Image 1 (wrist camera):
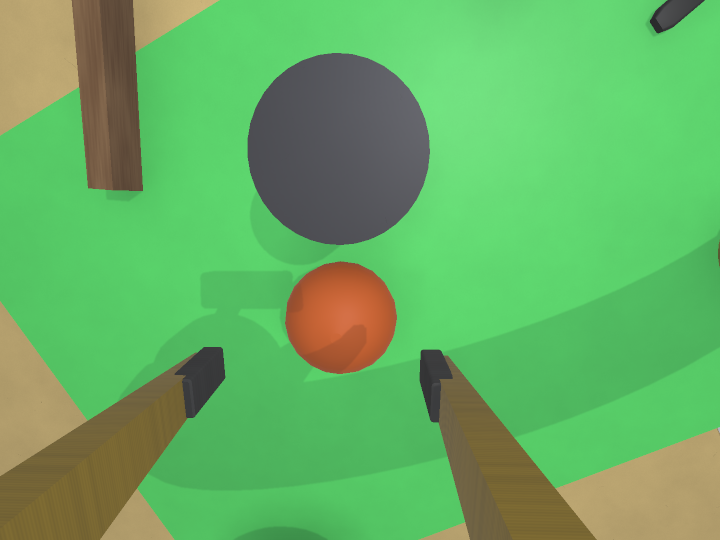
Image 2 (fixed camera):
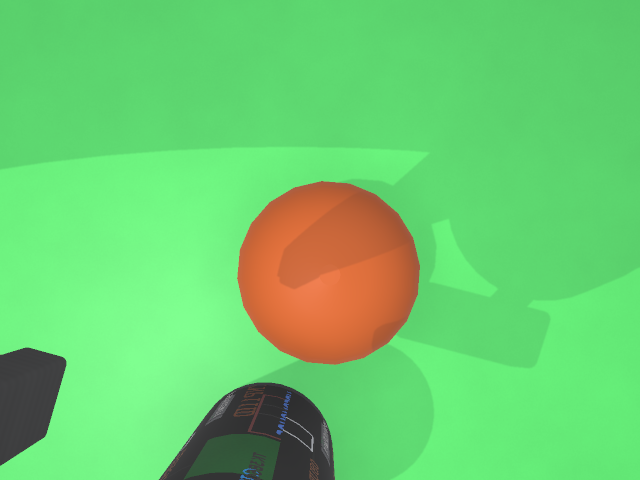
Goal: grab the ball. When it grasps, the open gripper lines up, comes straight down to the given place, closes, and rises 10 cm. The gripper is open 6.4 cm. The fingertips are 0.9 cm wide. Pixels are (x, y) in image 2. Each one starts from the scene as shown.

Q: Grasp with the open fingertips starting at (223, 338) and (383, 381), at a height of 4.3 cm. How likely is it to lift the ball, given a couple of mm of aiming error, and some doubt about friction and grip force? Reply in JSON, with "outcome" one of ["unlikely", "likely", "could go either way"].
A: {"outcome": "unlikely"}

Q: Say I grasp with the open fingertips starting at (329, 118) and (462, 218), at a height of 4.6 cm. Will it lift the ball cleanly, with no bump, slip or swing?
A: No

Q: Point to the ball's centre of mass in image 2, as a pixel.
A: (328, 271)
